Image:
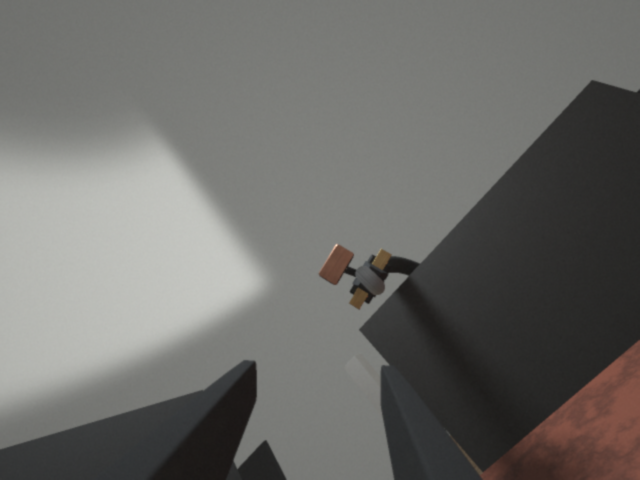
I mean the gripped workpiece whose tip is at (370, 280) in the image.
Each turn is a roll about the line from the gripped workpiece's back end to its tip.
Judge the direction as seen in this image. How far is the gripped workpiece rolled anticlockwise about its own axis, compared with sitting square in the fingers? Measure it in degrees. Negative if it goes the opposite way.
-14
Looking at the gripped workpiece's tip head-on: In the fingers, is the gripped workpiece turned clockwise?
Yes
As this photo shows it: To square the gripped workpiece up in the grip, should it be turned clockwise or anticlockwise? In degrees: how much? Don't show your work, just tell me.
Anticlockwise, 14 deg
